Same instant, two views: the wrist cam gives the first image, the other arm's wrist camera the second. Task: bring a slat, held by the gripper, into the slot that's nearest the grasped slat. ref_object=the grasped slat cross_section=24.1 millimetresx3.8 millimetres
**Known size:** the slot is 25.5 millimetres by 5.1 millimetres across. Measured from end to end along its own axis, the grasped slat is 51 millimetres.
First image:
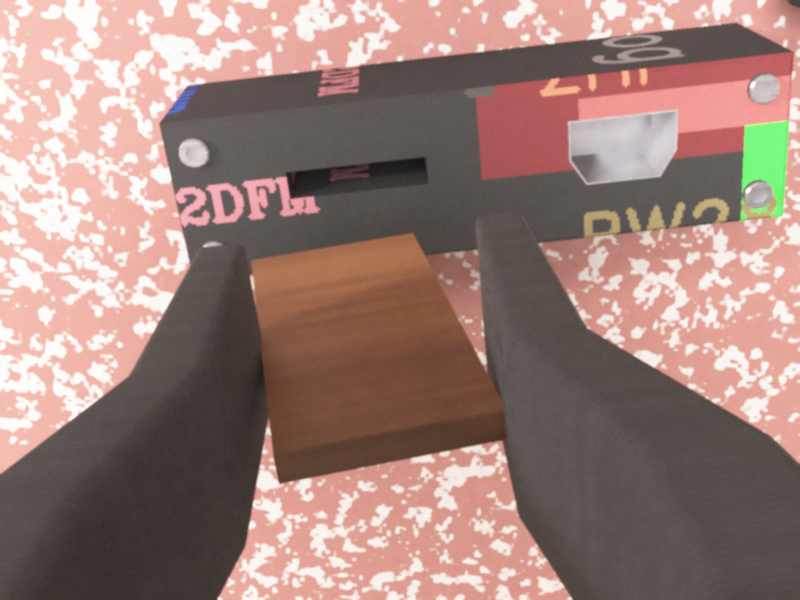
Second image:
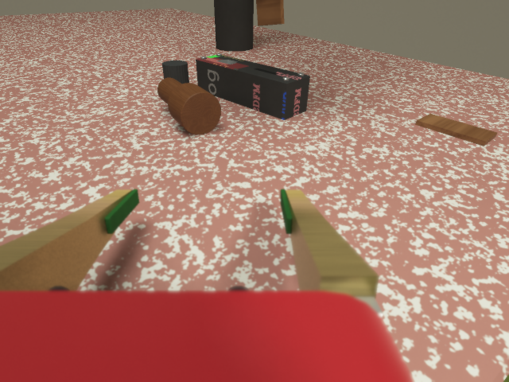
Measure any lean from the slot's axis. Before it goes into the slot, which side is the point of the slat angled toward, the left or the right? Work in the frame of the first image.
It's angled toward the left.
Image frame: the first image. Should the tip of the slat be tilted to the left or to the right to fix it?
The tip should be tilted to the right.
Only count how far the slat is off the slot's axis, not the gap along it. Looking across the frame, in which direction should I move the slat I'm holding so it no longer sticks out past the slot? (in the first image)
To the right.
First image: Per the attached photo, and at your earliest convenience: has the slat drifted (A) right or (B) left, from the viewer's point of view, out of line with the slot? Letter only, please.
B
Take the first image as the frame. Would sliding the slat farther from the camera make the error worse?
Yes
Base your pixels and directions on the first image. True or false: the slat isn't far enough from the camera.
False
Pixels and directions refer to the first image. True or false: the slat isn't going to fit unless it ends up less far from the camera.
True
